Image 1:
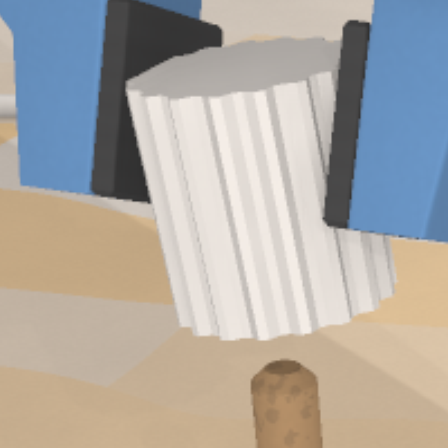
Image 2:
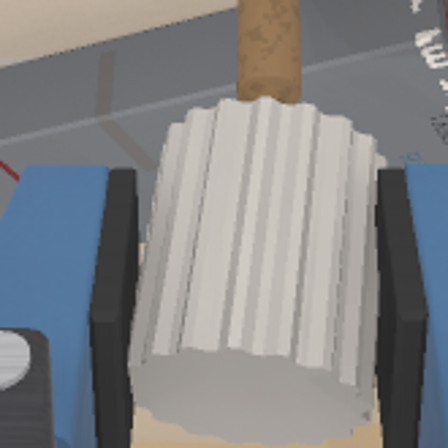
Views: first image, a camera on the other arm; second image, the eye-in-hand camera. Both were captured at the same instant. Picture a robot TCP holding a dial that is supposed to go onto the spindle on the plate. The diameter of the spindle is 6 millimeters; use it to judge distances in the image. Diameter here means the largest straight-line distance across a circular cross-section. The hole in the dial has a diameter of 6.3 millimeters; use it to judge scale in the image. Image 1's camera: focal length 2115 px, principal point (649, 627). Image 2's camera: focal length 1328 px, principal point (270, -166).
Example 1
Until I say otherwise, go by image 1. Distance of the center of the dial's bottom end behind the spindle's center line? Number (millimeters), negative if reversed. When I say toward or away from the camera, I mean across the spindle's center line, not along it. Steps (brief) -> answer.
Image 1: leading end at (287, 299), spindle at (282, 367)
Image 2: leading end at (274, 158), spindle at (269, 106)
Let g be the gap along the axis, d the offset away from image 1's camera, and s the offset to the right in image 1
s ≈ 1.0 mm
In image 1 it looks 5.9 mm out along the axis: 0.91 g + 0.41 d = 5.9
In image 2 it looks 4.5 mm out along the axis: 0.86 g - 0.46 d - 0.24 s = 4.5
Solving: g = 6.0 mm, d = 1.0 mm
=> 1.0
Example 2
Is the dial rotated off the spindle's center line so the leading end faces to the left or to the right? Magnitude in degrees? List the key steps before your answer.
Leading end at (287, 299)
20 mm back along its center line: (243, 76)
If it were straight, that would be at (268, 78)
The difference has a component of 24.8 px to the left
At about 11.99 px/mm, that's 24.8 / 11.99 = 2.1 mm
Its tail end leans asin(2.1 / 20) = 6° that way, so its leading end points to the right
=> right, 6°
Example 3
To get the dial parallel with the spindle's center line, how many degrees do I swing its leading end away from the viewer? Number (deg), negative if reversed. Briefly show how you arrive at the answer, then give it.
Leading end at (287, 299)
20 mm back along its center line: (243, 76)
If it were straight, that would be at (268, 78)
The difference has a component of 4.6 px away from the viewer
At about 3.47 px/mm, that's 4.6 / 3.47 = 1.3 mm
Its tail end leans asin(1.3 / 20) = 4° that way, so its leading end points toward the viewer
=> 4
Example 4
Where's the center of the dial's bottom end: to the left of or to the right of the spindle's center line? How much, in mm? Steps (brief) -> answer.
Leading end at (287, 299), spindle at (282, 367)
Gap along the axis ≈ 6.0 mm
Pushed straight on, it lands at (293, 361)
Its miss has a component of 11.1 px to the right
Scale that way ≈ 11.19 px/mm
Offset = 11.1 / 11.19 = 1.0 mm
=> right, 1.0 mm
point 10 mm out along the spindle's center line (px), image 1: (273, 262)
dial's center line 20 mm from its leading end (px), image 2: (246, 389)
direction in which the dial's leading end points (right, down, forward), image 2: [0.11, -0.73, 0.68]
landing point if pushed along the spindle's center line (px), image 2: (273, 98)
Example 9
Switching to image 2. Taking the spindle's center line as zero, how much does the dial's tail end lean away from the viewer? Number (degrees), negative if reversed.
-1
